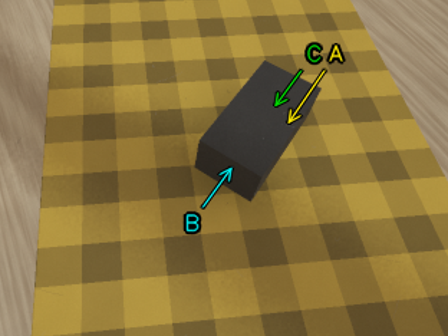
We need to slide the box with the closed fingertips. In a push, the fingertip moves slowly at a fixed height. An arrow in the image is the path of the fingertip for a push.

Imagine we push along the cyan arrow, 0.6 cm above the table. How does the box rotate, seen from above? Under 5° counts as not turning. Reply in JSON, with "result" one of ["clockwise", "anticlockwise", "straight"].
{"result": "straight"}
